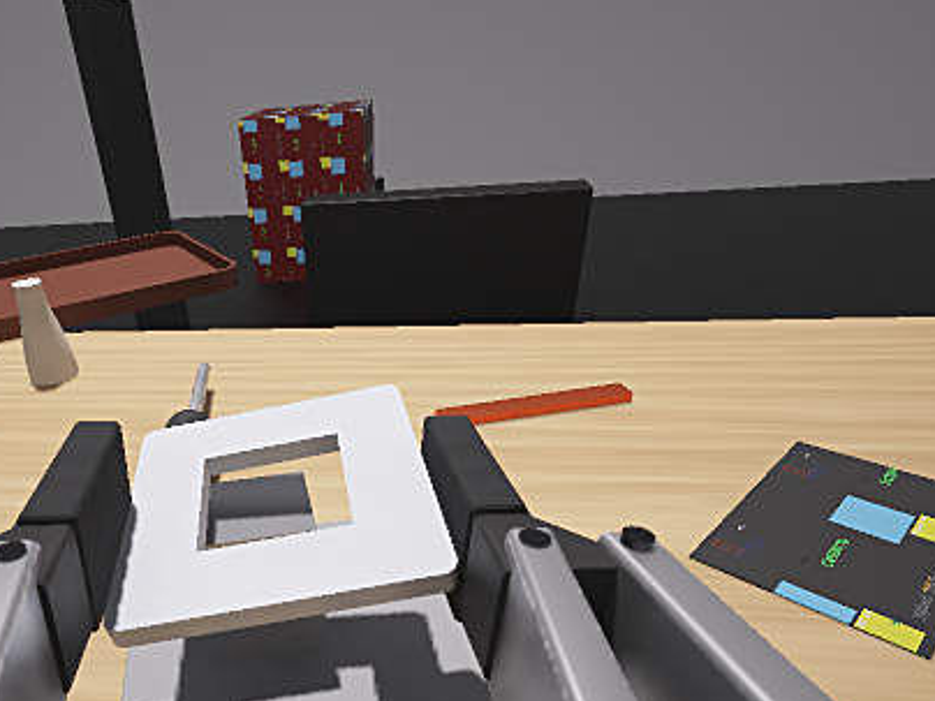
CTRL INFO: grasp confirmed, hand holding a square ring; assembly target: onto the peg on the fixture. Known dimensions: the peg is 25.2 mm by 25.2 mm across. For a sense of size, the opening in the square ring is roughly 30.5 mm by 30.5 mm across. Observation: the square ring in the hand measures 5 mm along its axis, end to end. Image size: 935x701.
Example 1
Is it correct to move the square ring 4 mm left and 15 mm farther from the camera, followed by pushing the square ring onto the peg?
No. Swing the square ring's upper end 7° right and 4° farther from the camera, pivoting on its leading end. Turn it 4° counterclockwise, as seen from its upper end. Then make that move, and slide it straight on.

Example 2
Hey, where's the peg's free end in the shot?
(257, 505)

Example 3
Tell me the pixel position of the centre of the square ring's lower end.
(277, 506)

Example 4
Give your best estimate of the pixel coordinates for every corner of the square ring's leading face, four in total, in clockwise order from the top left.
(151, 448), (398, 400), (462, 591), (110, 651)

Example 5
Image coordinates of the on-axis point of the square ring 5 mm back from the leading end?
(272, 488)

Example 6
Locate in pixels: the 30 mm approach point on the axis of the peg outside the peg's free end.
(240, 390)

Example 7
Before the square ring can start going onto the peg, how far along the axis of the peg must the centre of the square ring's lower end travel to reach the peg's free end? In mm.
9 mm

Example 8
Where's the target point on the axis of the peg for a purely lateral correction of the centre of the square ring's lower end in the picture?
(252, 472)

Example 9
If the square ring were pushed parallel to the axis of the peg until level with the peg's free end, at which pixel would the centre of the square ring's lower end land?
(281, 540)
